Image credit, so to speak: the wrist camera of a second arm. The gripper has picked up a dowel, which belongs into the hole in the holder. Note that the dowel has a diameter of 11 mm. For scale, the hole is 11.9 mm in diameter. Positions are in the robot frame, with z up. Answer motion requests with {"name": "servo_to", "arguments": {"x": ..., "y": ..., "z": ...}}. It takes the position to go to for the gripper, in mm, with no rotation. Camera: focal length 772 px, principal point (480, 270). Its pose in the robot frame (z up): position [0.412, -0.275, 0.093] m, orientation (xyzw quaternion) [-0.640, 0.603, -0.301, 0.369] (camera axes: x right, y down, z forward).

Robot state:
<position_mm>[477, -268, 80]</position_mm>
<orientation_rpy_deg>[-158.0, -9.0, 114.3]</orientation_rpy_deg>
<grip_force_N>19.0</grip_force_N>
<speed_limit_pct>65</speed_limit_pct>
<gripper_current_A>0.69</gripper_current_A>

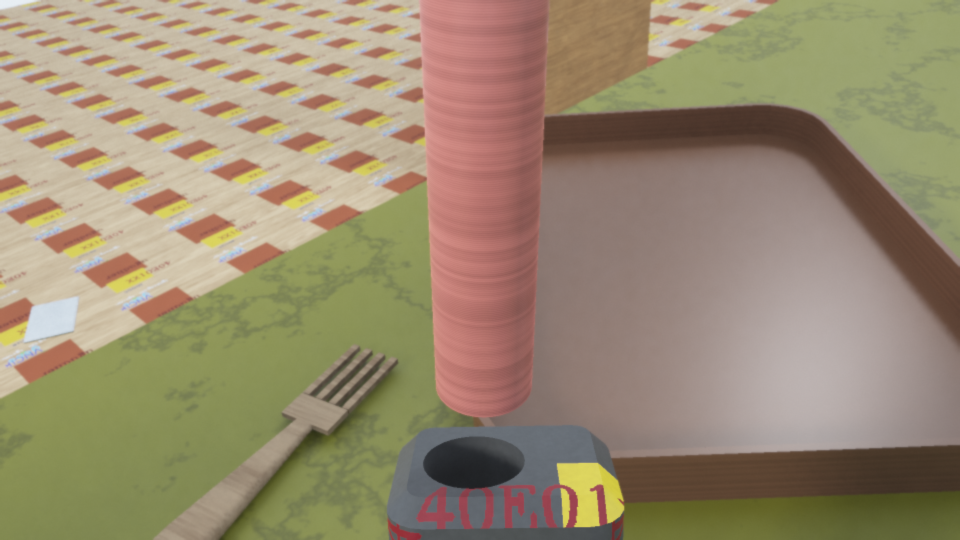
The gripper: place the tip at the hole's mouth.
{"name": "servo_to", "arguments": {"x": 473, "y": -267, "z": 71}}

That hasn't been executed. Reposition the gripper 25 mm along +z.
{"name": "servo_to", "arguments": {"x": 477, "y": -268, "z": 105}}
